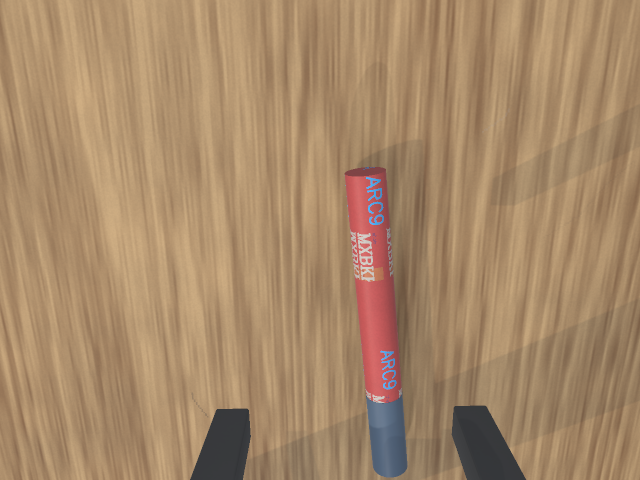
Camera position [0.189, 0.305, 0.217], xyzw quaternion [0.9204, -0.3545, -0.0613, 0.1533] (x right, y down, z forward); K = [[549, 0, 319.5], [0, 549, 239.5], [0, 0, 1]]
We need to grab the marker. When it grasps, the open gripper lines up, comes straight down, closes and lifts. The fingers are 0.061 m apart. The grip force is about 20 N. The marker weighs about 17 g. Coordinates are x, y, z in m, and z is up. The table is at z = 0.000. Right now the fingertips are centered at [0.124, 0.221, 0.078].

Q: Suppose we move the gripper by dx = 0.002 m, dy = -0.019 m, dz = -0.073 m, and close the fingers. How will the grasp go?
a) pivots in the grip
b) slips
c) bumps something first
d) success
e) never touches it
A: d

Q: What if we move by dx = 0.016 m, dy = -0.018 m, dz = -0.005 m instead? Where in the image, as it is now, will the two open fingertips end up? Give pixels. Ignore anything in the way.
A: [327, 419] and [523, 417]

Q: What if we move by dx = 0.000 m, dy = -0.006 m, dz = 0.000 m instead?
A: [263, 435] and [464, 433]

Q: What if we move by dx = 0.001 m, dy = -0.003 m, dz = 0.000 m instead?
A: [258, 427] and [460, 424]

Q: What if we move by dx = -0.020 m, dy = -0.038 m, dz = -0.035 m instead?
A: [293, 455] and [452, 453]

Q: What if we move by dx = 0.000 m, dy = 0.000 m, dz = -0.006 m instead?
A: [252, 410] and [448, 408]

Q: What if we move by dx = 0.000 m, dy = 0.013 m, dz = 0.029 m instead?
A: [198, 468] and [447, 465]

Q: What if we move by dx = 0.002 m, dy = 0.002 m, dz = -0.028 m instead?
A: [261, 365] and [436, 362]

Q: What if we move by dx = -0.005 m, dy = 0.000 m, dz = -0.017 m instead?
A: [245, 399] and [429, 397]
